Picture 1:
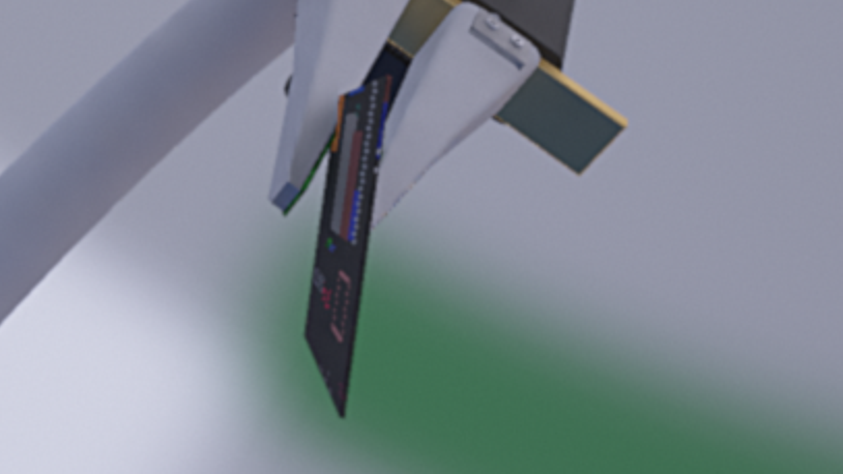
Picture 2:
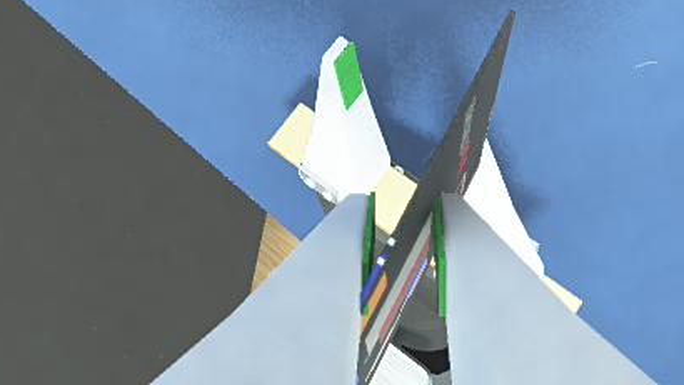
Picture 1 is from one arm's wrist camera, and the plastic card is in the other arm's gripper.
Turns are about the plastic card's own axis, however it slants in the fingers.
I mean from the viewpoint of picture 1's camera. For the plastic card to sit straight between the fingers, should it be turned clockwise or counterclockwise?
Clockwise
